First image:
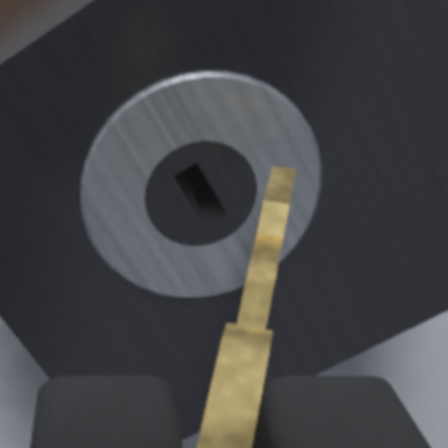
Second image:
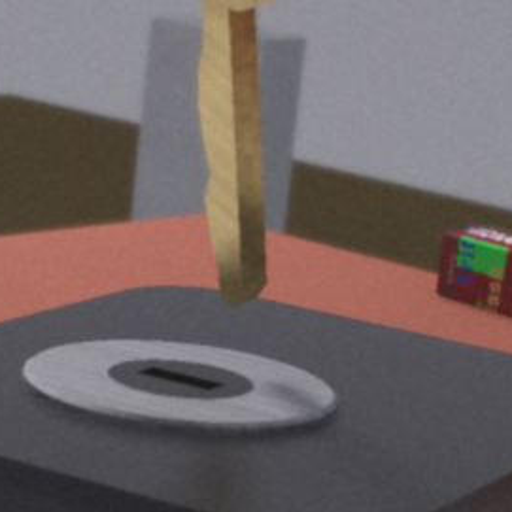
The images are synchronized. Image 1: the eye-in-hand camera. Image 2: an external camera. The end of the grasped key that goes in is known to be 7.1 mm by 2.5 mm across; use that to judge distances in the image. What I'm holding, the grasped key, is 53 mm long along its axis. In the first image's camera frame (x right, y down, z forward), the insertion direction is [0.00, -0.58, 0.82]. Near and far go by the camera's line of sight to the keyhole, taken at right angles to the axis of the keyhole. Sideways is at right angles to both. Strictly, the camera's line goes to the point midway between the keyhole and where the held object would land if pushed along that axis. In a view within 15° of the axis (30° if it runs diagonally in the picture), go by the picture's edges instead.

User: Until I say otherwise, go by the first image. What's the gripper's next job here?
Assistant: Tilt the grasped key's tail end 21° right and 4° closer to the camera, pivoting on its tip. Turn it 33° counterclockwise, as seen from its tail end. Move the grasped key 0.0090 m left and 0.0008 m farther from the camera. Then push it straight in.

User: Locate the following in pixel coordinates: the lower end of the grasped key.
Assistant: (282, 176)

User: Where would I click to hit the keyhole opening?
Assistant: (200, 195)

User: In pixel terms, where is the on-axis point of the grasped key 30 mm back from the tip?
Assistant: (241, 375)

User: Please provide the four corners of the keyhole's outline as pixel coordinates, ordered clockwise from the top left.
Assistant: (173, 176), (196, 162), (227, 213), (204, 227)

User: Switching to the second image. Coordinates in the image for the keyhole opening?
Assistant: (180, 379)

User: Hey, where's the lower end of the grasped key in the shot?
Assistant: (238, 297)

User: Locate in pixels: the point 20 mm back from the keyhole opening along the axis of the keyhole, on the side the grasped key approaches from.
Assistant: (204, 156)

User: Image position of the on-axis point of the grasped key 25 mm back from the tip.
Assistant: (225, 49)

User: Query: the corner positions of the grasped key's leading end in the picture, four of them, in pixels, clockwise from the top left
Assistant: (220, 296), (245, 288), (255, 299), (230, 307)

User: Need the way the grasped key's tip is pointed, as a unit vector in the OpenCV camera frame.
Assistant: [0.08, 0.81, 0.58]

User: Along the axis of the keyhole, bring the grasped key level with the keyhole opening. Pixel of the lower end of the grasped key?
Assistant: (230, 362)

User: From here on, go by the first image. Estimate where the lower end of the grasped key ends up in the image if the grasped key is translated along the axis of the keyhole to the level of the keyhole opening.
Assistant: (271, 154)

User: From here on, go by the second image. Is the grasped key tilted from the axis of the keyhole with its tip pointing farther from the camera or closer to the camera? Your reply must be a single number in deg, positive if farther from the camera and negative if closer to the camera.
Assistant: 20

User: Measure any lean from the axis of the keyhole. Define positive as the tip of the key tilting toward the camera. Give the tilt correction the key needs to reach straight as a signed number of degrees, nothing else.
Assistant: 20
